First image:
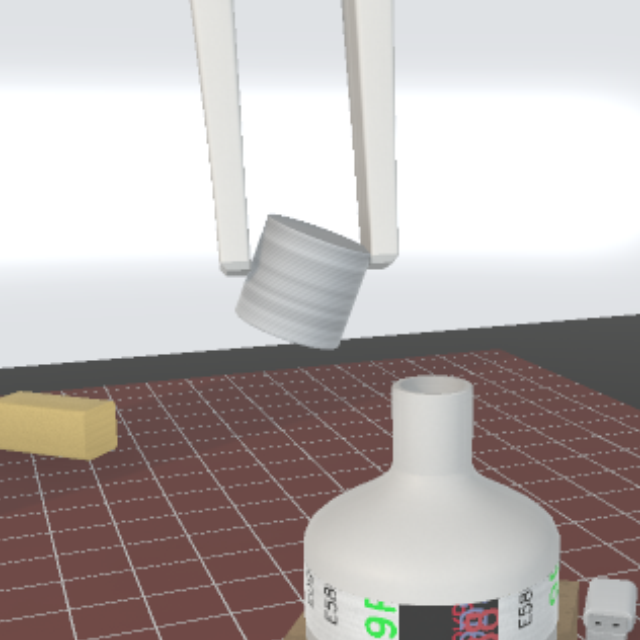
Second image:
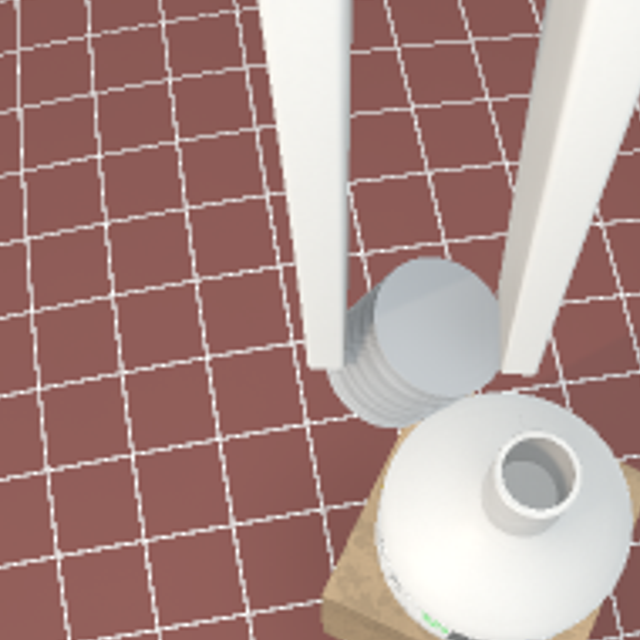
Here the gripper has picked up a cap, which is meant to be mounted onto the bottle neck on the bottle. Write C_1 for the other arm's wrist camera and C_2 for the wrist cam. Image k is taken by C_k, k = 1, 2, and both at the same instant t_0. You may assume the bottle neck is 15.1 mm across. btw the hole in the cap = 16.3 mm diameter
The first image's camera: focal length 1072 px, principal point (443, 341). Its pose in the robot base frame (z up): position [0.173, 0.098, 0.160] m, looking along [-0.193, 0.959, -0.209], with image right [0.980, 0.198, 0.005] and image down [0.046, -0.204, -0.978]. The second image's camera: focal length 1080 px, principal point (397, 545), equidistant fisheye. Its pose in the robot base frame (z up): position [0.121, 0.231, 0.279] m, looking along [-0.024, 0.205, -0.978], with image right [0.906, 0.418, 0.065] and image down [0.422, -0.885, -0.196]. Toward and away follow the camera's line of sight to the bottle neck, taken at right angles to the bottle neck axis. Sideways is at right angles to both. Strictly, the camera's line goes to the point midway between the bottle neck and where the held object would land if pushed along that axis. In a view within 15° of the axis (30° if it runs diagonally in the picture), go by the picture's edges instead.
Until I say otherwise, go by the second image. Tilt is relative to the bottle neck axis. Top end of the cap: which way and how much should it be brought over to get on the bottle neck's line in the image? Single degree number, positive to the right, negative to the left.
-20°
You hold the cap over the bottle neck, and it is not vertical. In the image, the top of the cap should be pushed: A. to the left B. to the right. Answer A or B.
A
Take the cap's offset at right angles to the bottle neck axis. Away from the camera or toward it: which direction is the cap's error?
Away from the camera.
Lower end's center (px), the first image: (286, 328)
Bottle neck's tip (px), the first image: (432, 384)
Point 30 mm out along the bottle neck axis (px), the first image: (433, 223)
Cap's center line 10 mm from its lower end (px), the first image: (304, 280)
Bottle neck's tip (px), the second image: (538, 473)
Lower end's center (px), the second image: (387, 364)
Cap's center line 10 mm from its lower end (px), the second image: (413, 345)
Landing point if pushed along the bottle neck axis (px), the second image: (384, 382)
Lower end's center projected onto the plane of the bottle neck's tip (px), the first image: (288, 372)
